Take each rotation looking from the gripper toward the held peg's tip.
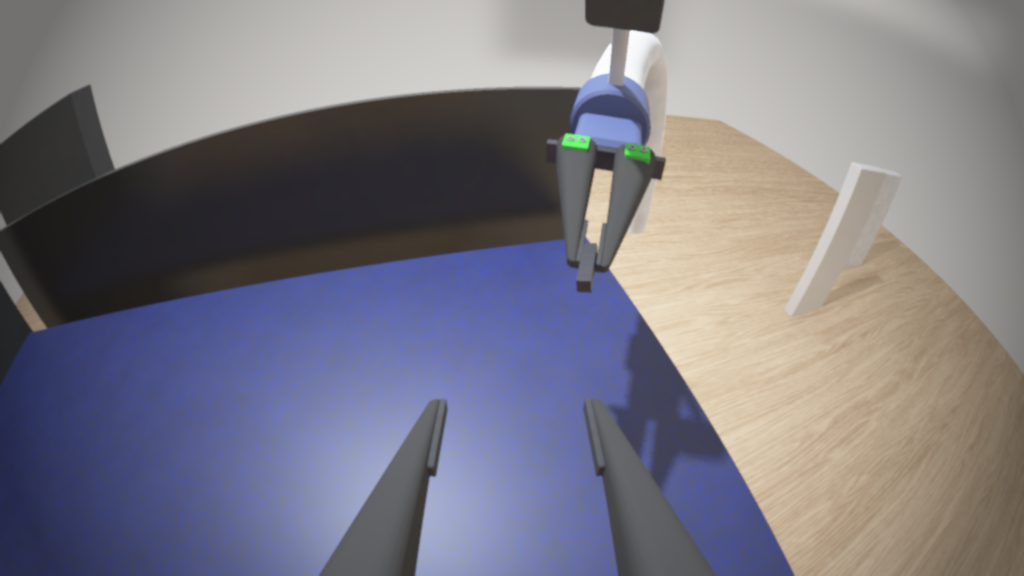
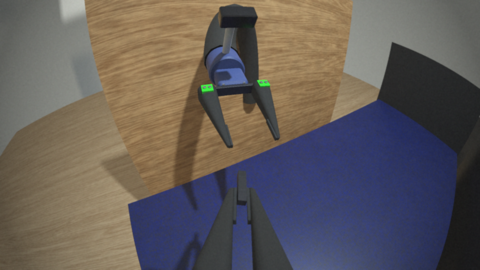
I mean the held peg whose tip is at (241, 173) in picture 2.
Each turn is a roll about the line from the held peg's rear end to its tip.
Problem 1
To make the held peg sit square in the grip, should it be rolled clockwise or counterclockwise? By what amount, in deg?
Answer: counterclockwise, 10°

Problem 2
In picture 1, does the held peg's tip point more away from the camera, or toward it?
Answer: toward

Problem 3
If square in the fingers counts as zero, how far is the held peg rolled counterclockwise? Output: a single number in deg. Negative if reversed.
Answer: -10
